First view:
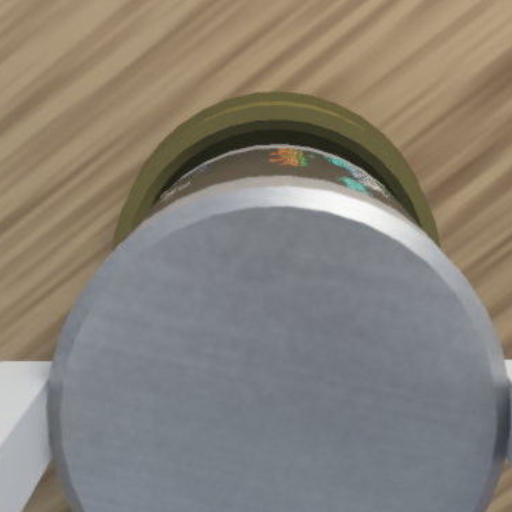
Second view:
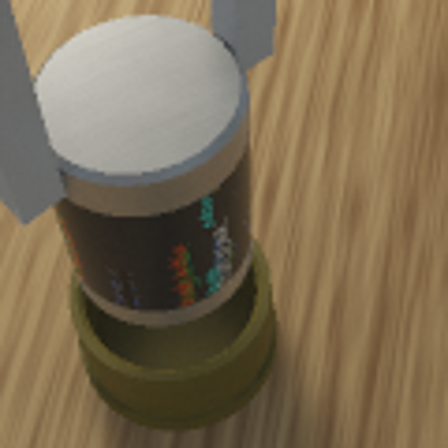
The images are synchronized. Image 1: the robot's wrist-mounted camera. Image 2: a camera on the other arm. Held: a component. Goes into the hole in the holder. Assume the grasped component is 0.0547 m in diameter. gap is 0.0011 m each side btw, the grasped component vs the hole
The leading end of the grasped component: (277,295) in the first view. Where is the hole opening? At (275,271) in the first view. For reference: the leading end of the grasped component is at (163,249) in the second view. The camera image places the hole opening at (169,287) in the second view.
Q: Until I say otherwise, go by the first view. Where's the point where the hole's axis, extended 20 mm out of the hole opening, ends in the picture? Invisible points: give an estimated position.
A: (275,290)
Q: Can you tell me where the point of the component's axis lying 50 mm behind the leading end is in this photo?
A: (277,367)
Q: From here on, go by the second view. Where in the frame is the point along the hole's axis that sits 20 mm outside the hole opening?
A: (163,255)
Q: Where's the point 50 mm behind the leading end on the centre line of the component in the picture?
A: (145,149)
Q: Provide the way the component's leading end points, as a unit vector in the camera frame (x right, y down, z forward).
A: [-0.06, 0.38, 0.92]
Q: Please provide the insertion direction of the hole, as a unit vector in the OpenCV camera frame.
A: [-0.05, 0.38, 0.92]
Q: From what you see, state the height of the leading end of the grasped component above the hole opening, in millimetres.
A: 23.7 mm
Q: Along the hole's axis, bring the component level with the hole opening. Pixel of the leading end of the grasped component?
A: (170,287)
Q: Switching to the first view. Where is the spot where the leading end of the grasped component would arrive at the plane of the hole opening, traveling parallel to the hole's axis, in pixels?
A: (276,272)
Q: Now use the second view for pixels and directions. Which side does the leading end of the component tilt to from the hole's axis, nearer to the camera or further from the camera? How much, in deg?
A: 0°
